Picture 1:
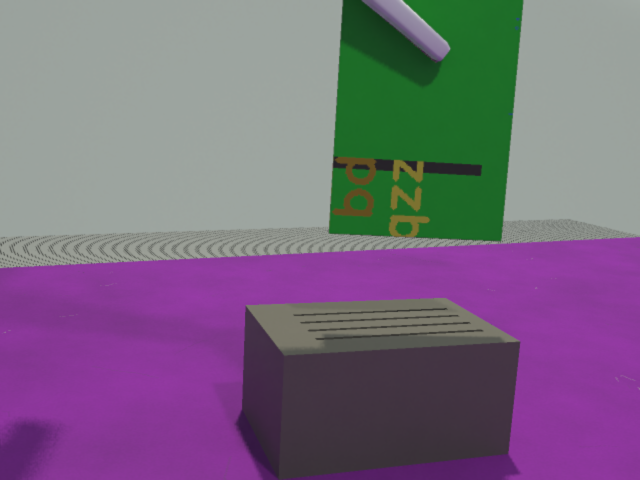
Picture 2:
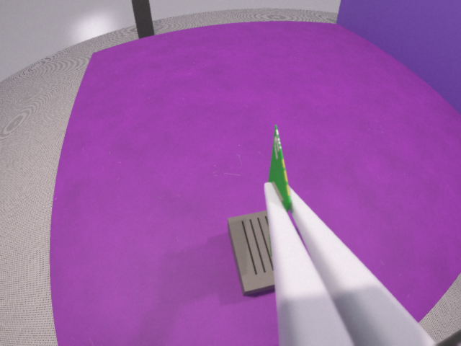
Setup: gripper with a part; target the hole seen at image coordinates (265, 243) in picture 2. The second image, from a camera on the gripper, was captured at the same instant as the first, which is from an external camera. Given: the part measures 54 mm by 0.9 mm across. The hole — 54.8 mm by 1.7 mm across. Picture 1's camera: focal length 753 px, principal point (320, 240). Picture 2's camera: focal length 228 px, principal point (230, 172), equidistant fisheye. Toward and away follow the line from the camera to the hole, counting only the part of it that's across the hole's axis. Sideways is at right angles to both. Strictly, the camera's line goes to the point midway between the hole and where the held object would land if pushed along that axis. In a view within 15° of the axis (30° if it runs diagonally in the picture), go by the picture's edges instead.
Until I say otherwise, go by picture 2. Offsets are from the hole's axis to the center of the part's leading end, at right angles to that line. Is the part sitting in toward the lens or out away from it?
out

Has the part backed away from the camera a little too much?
Yes

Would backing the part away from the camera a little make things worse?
Yes

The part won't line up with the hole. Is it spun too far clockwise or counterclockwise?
It's spun 12° too far clockwise.

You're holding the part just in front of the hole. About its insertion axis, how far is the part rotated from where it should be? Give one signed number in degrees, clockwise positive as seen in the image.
+12°

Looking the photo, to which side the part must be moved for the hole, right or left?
Right

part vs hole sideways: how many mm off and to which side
3.1 mm, left

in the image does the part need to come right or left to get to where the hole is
right

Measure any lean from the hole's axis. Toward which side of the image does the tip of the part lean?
Right
